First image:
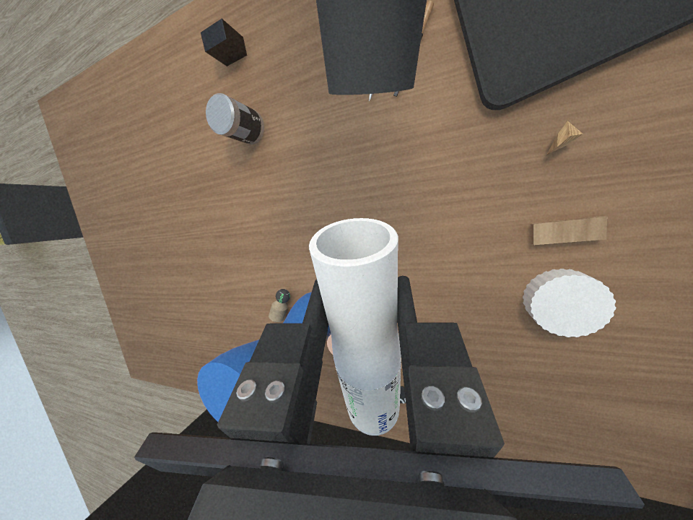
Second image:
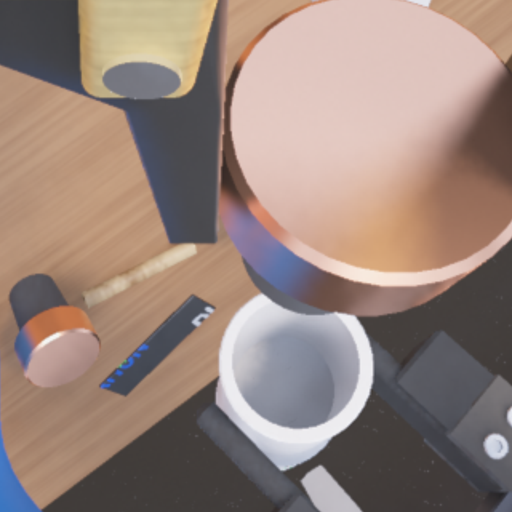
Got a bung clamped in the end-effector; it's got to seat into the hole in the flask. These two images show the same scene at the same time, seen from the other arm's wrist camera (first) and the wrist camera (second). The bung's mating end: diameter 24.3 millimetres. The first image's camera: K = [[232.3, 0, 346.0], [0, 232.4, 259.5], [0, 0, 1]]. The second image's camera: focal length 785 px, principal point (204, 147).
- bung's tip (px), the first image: (370, 90)
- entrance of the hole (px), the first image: (352, 237)
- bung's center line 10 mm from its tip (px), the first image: (370, 37)
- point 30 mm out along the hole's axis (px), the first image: (340, 138)
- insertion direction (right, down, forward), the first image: [0.12, 0.80, 0.58]
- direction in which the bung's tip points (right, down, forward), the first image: [0.06, 0.77, 0.64]
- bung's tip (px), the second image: (310, 244)
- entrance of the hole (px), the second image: (295, 361)
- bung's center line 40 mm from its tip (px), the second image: (376, 135)
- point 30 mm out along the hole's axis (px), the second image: (309, 332)
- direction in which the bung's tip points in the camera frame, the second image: [-0.06, 0.41, 0.91]
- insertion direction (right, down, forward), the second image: [0.03, 0.40, 0.91]
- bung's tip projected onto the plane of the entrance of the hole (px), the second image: (292, 301)
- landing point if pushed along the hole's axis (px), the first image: (377, 224)
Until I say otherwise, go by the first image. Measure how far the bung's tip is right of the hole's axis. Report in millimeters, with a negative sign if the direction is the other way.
+9
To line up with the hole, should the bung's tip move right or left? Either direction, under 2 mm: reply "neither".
left
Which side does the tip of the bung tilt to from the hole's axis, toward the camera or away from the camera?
away
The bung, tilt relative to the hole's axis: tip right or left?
left
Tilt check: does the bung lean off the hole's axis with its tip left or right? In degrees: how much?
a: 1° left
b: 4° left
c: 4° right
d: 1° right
b
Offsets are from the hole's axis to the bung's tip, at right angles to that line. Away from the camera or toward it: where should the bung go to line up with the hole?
Toward it
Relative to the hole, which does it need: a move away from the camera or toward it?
toward
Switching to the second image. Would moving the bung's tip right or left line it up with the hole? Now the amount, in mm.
0 mm
